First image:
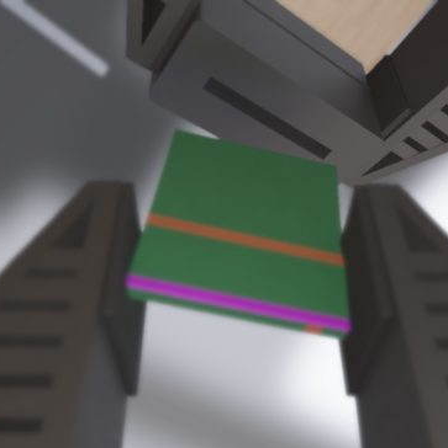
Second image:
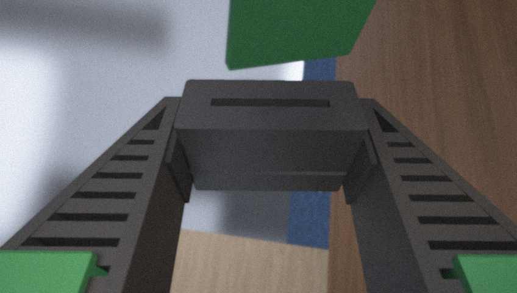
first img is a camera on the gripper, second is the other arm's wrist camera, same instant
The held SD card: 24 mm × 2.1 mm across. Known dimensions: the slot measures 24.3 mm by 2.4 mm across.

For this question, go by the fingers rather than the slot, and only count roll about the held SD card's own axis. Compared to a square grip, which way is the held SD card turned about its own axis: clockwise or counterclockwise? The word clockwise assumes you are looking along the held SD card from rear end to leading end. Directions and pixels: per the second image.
clockwise
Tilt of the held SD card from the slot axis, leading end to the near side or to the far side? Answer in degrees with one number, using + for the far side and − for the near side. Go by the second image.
+3
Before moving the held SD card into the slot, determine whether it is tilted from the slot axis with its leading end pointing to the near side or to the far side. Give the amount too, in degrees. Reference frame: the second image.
3 degrees to the far side
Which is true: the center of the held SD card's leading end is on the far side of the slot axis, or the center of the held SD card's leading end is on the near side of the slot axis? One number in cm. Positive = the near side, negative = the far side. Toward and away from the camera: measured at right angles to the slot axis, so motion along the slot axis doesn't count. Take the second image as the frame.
-0.05
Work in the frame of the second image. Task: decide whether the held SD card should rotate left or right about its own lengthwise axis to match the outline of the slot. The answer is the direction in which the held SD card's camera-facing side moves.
left
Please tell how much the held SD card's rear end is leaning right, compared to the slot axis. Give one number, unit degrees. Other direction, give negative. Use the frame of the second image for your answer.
+9
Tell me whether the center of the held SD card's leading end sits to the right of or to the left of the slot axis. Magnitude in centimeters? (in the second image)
0.33 cm right
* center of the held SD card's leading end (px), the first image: (255, 153)
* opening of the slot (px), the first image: (271, 121)
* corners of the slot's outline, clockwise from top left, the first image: (210, 76), (332, 150), (322, 159), (202, 88)
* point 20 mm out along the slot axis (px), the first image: (277, 210)
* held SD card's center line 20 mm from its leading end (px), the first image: (245, 241)
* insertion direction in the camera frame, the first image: [-0.01, -0.81, 0.59]
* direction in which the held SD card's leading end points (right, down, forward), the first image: [0.09, -0.71, 0.69]
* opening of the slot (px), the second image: (270, 102)
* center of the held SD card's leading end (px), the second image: (291, 59)
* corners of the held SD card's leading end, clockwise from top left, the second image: (224, 63), (342, 49), (348, 55), (228, 71)
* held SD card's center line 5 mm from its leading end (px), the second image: (299, 33)
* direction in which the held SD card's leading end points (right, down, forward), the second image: [-0.16, 0.58, 0.80]
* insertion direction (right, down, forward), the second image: [-0.01, 0.63, 0.77]
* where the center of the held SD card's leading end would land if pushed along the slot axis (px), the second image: (286, 102)
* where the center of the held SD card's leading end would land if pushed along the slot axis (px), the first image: (253, 112)
